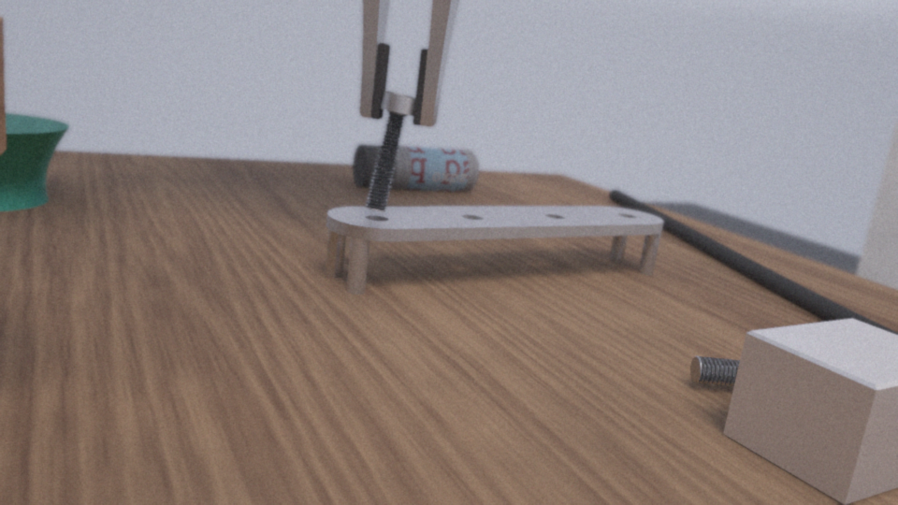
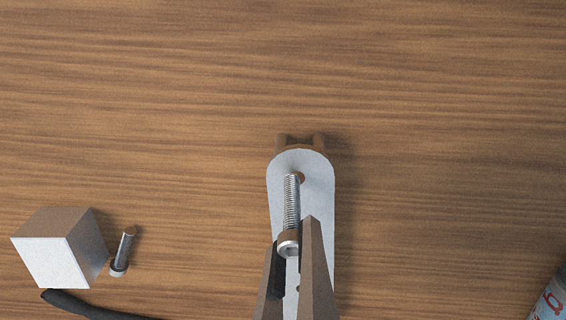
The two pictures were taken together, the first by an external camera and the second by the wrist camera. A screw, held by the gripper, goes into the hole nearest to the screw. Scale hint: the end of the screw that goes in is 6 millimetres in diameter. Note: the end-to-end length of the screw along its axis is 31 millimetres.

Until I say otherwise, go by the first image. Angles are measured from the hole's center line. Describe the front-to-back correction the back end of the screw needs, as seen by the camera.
Leaning toward the camera
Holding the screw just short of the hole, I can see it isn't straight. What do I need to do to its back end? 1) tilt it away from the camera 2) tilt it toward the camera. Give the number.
2
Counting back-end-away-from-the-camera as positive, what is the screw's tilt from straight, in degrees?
6 degrees
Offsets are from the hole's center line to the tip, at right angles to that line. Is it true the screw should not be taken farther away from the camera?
No
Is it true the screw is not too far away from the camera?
Yes
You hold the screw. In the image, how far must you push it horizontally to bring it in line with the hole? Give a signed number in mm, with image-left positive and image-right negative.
-0.7 mm
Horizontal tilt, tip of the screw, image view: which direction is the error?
Left
